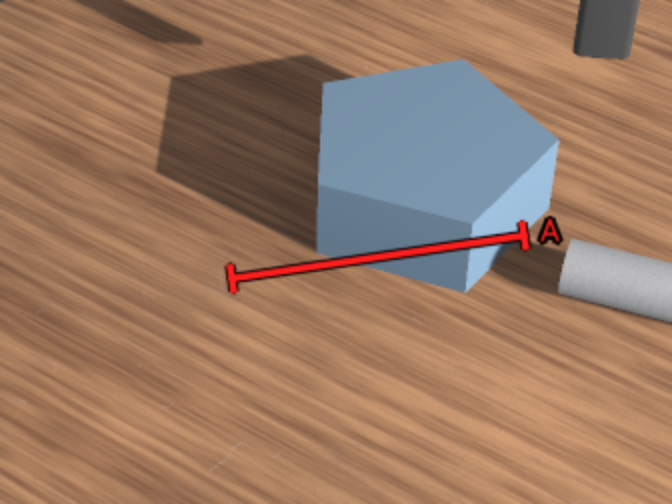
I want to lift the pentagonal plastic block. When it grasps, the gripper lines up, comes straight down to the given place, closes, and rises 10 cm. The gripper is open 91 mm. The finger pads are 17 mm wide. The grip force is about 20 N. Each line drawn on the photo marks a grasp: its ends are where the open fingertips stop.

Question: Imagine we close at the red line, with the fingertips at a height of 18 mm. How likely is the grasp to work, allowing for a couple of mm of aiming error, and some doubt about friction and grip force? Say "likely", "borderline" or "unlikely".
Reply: unlikely
